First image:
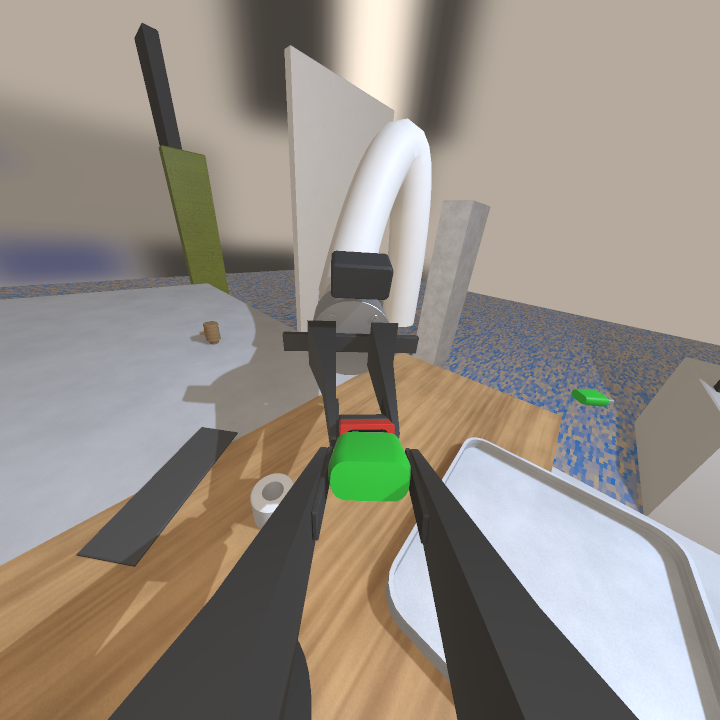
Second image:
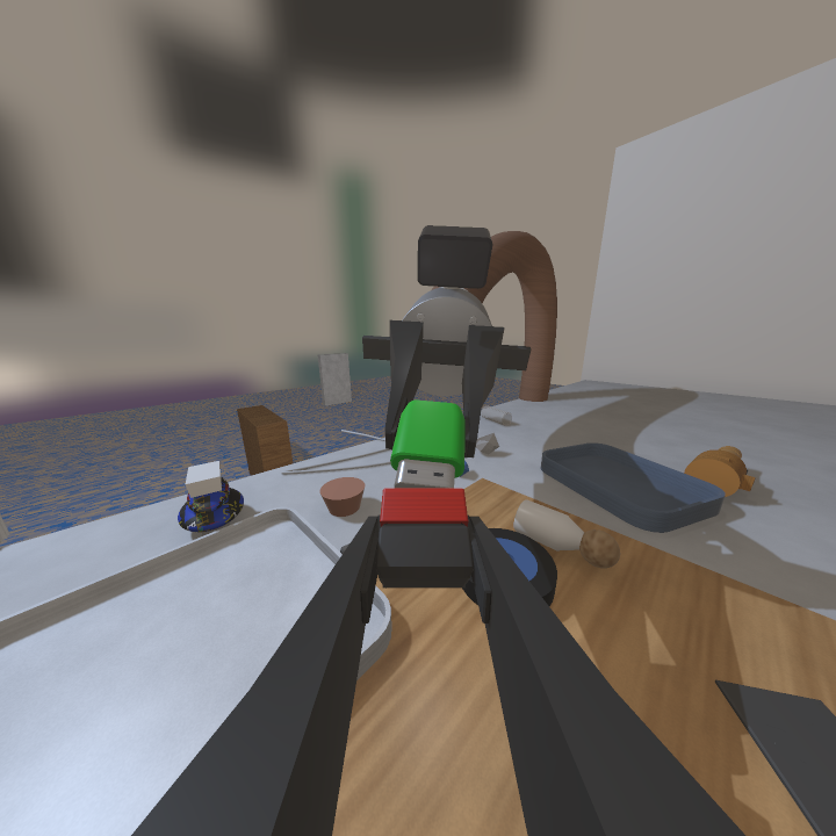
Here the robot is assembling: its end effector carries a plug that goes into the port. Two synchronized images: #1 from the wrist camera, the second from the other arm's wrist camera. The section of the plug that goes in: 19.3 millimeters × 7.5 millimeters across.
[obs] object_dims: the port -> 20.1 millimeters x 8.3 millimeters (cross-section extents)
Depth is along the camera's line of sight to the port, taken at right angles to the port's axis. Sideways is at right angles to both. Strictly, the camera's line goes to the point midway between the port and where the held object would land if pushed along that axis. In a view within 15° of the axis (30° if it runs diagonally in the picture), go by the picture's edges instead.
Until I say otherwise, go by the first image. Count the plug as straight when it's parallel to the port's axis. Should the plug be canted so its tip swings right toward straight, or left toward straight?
Left
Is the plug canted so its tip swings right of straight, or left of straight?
Right
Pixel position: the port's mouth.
[367, 438]
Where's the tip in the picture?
[367, 440]
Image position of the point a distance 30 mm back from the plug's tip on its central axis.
[369, 470]
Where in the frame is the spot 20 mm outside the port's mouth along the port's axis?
[375, 455]
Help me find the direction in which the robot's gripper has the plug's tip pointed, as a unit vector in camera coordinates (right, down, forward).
[0.02, 0.01, 1.00]
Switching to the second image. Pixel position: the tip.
[423, 491]
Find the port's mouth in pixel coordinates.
[423, 498]
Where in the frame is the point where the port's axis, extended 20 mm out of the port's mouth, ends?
[422, 448]
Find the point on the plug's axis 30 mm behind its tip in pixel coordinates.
[432, 424]
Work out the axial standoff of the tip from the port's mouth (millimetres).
2 mm
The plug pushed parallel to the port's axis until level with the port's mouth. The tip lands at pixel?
[423, 498]
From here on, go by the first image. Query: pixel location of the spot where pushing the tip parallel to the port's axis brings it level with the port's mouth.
[367, 438]
